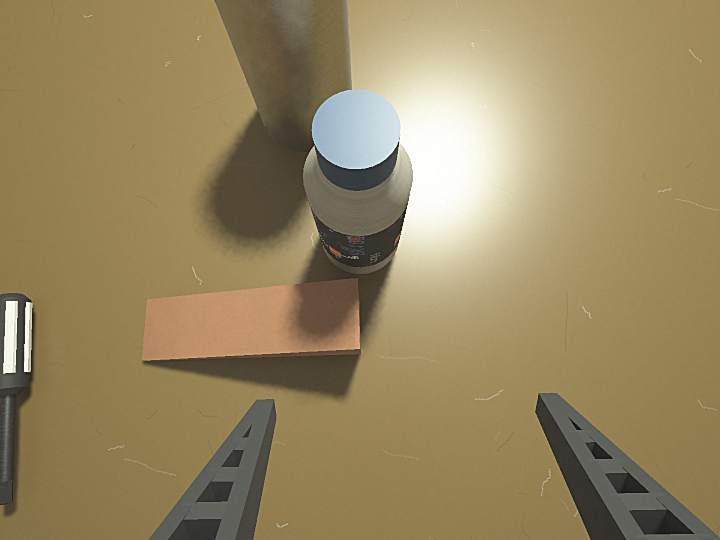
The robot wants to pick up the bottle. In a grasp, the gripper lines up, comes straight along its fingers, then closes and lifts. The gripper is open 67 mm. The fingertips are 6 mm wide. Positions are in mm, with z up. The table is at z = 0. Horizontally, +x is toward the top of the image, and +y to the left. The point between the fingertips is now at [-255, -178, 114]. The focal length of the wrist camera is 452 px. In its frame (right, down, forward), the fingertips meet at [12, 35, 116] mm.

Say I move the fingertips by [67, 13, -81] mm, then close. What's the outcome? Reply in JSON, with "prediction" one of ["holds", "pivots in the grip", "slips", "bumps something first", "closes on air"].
{"prediction": "slips"}

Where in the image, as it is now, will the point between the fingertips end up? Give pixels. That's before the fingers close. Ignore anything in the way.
[359, 247]

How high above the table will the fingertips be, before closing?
33 mm

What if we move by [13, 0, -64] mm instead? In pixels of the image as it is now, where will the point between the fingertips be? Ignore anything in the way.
[391, 363]

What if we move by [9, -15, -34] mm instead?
[440, 371]

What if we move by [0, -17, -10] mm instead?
[463, 403]

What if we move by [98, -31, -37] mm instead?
[471, 137]

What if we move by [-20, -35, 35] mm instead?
[636, 537]

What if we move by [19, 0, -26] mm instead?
[397, 341]
